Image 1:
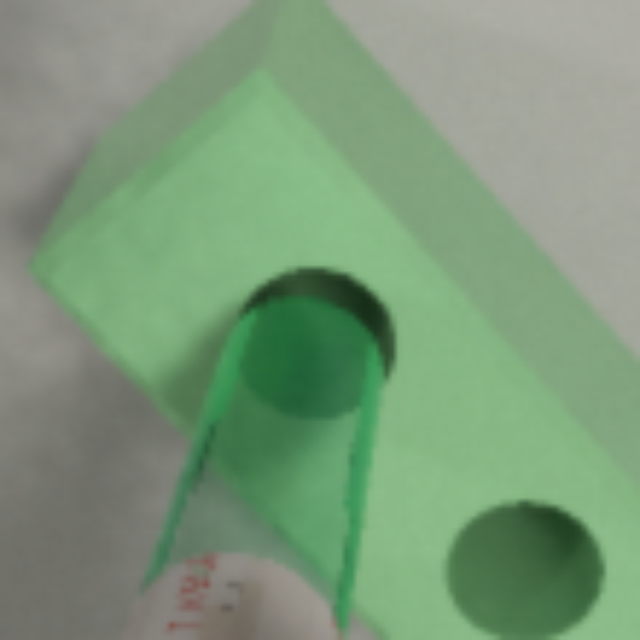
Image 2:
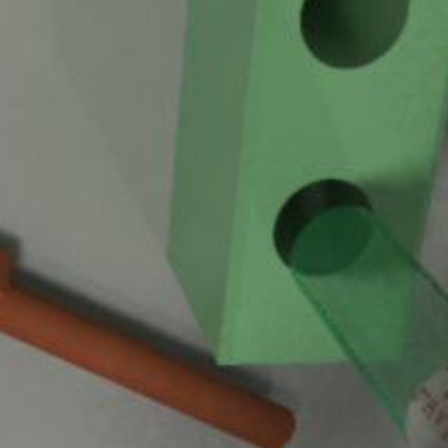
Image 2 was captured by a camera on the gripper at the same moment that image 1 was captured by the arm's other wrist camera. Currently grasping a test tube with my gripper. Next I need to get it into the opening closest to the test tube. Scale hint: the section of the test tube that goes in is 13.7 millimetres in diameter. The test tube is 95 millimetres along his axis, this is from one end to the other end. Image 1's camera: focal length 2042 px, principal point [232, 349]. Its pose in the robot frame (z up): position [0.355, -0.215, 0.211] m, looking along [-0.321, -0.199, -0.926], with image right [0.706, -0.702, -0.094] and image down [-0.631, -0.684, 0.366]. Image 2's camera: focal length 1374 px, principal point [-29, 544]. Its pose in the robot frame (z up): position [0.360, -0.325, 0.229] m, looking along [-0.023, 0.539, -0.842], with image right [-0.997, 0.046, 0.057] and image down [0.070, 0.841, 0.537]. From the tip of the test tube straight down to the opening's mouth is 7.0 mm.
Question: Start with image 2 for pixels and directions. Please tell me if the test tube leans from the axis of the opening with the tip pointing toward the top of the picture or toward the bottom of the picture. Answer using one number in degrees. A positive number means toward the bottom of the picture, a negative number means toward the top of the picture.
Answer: -1
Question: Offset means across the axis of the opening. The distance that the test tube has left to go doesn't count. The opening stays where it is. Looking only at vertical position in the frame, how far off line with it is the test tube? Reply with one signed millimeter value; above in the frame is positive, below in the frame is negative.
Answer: -0.8 mm
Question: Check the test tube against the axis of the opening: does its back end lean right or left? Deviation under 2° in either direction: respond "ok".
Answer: ok
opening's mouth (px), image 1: [314, 344]
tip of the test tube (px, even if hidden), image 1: [302, 369]
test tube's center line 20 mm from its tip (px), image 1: [278, 469]
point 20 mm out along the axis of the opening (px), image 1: [300, 437]
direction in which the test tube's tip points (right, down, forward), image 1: [0.12, -0.37, 0.92]
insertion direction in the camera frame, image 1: [0.09, -0.37, 0.93]
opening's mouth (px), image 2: [323, 228]
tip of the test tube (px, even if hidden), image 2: [337, 252]
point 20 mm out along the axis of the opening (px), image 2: [365, 282]
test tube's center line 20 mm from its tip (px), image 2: [386, 312]
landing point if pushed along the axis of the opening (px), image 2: [323, 234]
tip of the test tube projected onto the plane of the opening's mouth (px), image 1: [307, 338]
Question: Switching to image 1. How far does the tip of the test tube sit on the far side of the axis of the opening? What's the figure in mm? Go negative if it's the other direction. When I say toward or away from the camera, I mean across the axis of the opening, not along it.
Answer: -0.4
